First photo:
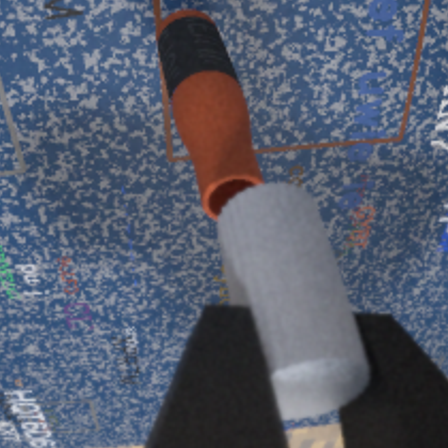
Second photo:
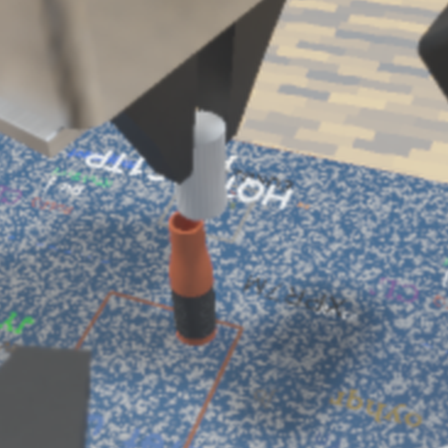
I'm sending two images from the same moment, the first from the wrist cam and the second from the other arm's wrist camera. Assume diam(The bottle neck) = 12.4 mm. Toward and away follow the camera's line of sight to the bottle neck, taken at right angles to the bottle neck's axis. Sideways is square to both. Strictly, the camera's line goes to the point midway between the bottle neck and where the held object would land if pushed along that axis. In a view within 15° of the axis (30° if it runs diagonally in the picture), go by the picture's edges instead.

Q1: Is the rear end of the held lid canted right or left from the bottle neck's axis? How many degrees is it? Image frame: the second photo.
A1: 0°
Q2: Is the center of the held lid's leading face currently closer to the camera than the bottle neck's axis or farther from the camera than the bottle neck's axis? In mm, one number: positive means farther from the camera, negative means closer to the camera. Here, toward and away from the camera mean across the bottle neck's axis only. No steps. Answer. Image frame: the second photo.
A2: -5.7
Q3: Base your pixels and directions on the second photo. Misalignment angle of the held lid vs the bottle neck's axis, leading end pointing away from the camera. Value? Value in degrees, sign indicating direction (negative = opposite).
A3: 0
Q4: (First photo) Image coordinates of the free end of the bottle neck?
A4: [234, 199]
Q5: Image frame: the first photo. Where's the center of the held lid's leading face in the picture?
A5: [267, 220]
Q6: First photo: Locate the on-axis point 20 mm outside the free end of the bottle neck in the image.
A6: [256, 286]
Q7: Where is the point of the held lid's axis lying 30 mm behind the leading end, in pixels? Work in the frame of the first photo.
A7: [308, 386]
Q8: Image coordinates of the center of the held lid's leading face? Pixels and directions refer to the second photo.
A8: [202, 203]
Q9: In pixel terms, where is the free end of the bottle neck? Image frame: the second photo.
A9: [186, 220]
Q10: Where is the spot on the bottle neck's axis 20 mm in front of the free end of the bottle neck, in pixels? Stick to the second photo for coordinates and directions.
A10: [182, 177]
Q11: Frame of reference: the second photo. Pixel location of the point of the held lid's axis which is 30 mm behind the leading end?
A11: [197, 130]
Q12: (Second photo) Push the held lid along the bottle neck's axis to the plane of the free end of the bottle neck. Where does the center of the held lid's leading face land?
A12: [204, 231]
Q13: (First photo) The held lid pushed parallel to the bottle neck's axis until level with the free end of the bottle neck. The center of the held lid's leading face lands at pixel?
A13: [251, 167]
